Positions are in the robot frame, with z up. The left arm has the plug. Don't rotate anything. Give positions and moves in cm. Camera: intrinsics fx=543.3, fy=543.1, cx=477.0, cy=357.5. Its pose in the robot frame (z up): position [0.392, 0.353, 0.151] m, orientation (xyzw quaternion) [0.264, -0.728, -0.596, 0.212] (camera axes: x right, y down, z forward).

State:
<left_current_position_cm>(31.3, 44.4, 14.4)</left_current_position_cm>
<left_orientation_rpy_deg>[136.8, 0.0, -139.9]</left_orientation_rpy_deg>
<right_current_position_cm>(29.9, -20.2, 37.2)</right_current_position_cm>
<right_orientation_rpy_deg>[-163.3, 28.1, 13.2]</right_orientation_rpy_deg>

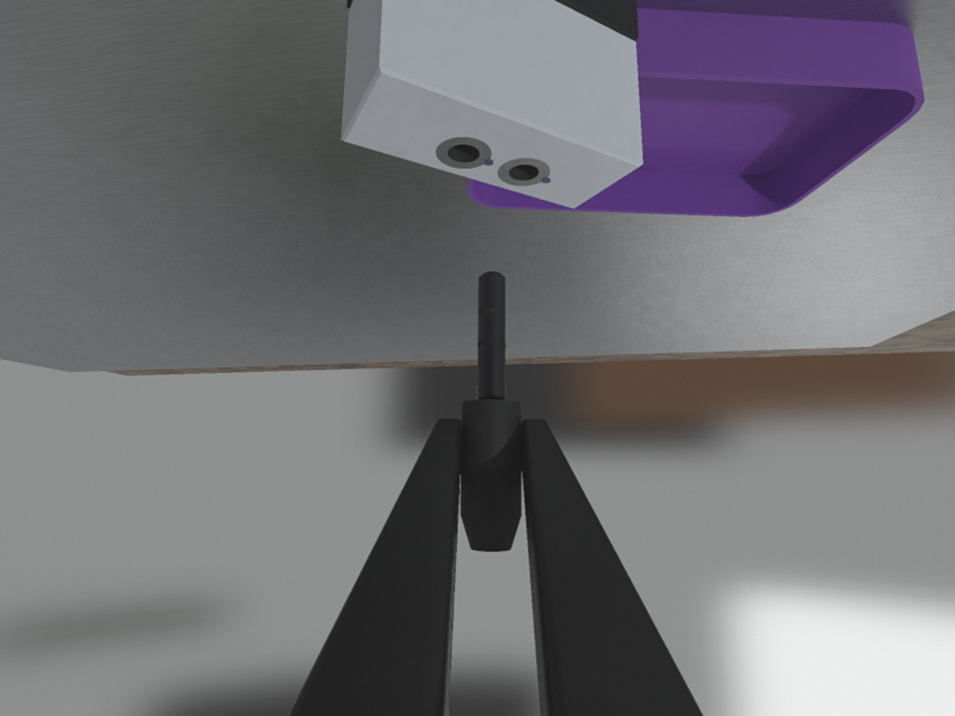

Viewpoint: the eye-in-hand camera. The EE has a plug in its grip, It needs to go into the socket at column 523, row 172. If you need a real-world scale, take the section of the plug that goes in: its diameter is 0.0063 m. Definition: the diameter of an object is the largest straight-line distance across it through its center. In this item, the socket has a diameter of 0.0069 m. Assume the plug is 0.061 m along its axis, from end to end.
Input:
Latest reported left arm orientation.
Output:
[136.8, 0.0, -139.9]
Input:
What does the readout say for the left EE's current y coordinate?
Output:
44.4
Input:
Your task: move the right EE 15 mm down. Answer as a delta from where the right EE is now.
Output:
(0.0, 0.0, -1.5)
